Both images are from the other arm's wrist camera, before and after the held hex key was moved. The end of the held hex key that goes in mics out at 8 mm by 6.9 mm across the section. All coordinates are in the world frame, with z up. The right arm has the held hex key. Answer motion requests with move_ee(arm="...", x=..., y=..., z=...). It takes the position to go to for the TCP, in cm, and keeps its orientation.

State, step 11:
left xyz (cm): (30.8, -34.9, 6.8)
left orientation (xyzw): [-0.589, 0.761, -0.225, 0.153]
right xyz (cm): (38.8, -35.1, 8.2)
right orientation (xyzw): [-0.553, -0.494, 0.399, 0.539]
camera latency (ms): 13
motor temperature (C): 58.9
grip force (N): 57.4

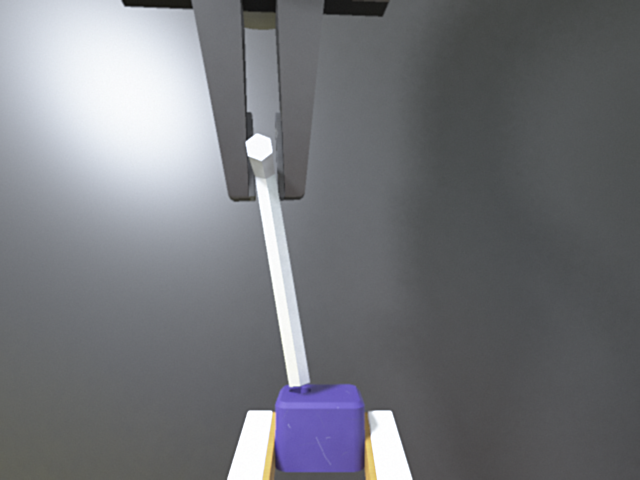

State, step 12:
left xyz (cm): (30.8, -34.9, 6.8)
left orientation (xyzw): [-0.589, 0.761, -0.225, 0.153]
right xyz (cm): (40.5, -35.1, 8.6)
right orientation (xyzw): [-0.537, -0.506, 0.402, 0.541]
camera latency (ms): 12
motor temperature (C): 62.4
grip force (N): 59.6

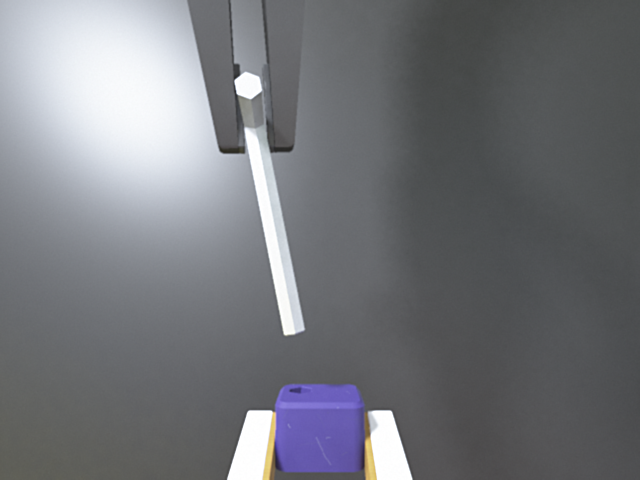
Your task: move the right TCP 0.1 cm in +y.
move_ee(arm="right", x=40.5, y=-35.0, z=8.6)

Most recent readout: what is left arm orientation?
[-0.589, 0.761, -0.225, 0.153]
